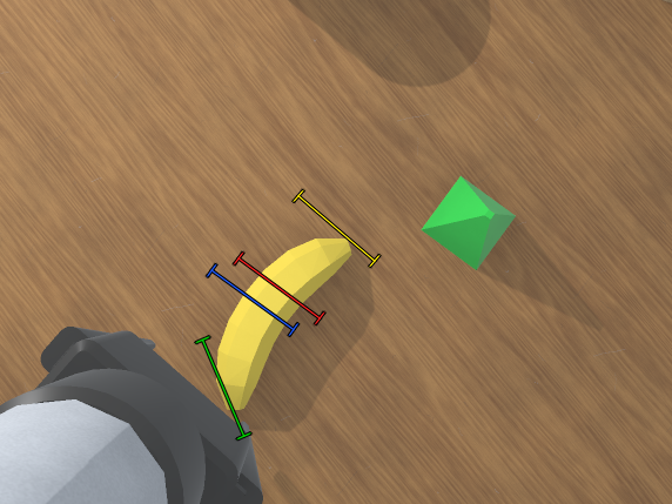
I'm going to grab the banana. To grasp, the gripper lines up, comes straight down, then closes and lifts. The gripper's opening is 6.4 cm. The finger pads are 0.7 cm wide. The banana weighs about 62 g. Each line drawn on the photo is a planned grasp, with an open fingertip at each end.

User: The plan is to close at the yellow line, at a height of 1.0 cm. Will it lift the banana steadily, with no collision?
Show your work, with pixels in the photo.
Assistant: Open fingertips: (298, 195) and (374, 260)
Way in: clear.
The fingers overlap it by 0.1 cm from their tips.
They only catch its edge, so the first finger pushes it aside.
Answer: No
